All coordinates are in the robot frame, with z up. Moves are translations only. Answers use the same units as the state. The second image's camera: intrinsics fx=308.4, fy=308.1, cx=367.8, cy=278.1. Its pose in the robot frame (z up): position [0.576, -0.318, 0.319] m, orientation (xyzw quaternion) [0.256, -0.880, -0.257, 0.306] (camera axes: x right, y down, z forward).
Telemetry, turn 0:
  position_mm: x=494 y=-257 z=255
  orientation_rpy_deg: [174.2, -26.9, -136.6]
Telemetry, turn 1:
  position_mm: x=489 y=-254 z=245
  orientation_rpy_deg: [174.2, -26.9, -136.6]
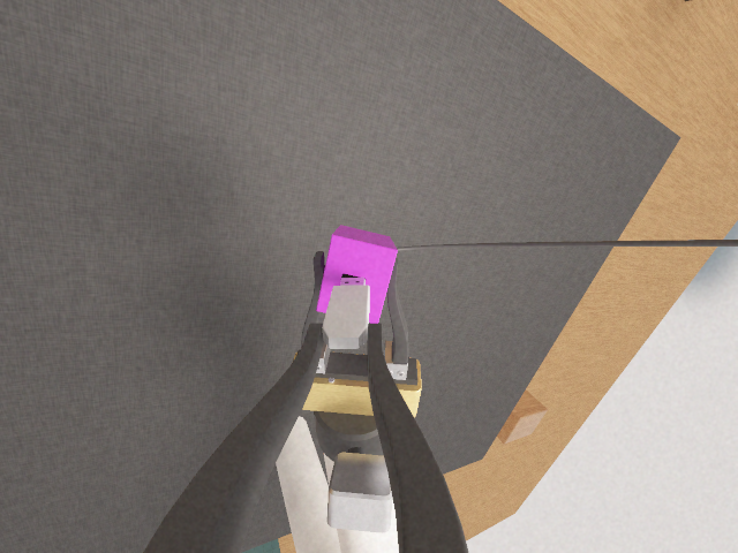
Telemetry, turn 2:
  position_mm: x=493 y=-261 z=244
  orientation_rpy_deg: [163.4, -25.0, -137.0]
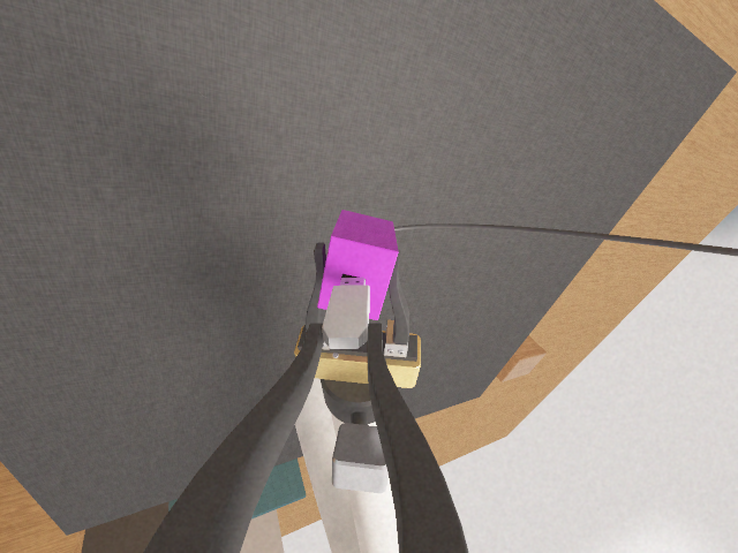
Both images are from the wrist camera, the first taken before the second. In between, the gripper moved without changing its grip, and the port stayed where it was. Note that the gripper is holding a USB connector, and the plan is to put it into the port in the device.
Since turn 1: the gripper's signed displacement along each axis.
x=4 y=-7 z=-1

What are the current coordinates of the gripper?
x=493 y=-261 z=244
